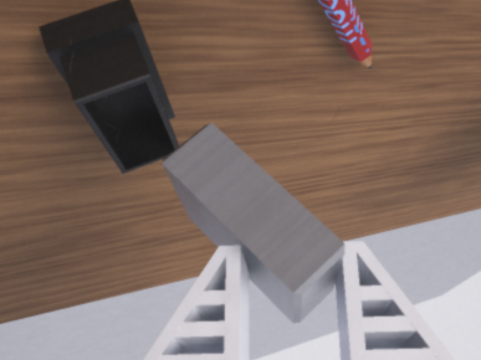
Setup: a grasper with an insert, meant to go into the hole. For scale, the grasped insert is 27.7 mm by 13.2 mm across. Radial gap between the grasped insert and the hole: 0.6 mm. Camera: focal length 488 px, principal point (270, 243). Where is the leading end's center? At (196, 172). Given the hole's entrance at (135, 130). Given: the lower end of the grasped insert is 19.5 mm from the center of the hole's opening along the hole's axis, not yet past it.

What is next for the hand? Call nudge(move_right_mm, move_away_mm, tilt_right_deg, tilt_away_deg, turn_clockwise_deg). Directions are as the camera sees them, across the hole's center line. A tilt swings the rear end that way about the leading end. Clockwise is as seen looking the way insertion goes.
nudge(-9.9, 4.2, -22, 0, 0)

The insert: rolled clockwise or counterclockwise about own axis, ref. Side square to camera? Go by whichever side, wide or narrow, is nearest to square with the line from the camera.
clockwise
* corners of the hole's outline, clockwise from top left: (83, 104), (146, 81), (176, 151), (126, 170)
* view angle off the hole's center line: 52.1°
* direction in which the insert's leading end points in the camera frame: [-0.69, -0.67, 0.28]
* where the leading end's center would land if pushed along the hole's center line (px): (169, 107)
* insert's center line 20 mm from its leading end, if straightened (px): (226, 247)
